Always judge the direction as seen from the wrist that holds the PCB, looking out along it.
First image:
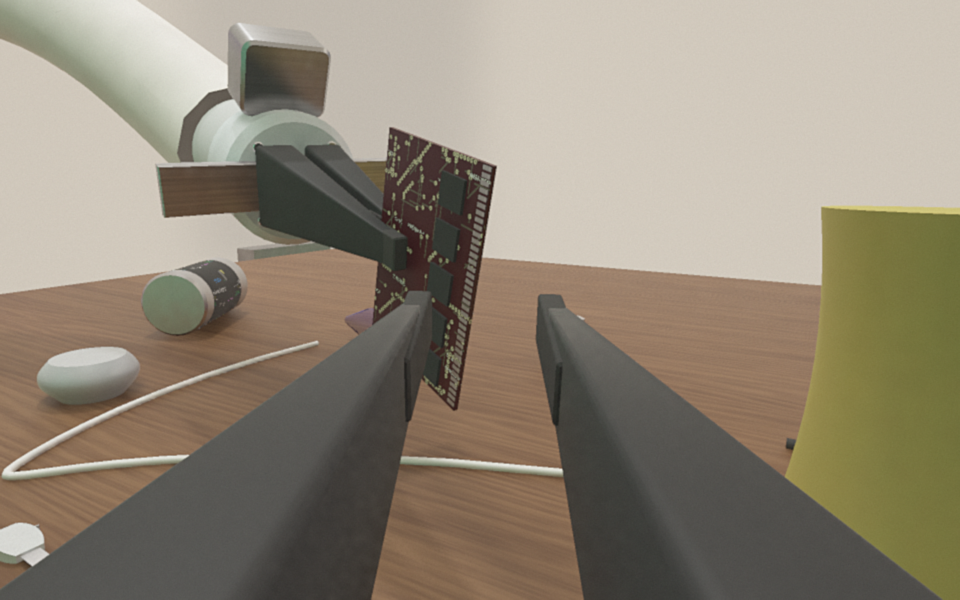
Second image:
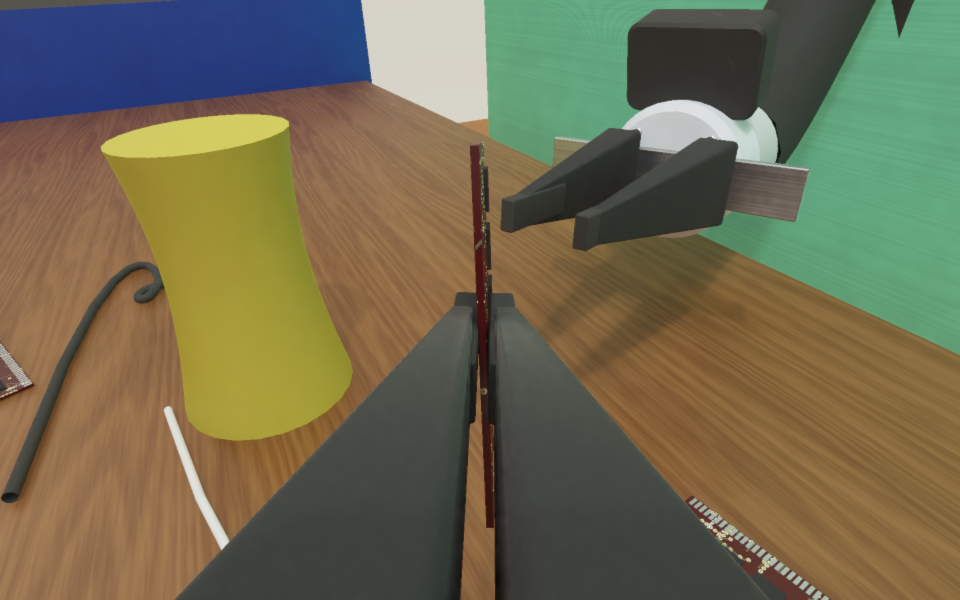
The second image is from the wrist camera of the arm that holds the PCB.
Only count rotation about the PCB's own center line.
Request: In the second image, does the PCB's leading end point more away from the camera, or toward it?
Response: away

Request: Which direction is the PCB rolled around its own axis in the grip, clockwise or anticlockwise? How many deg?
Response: 3° anticlockwise

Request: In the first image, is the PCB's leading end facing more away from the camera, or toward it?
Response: toward
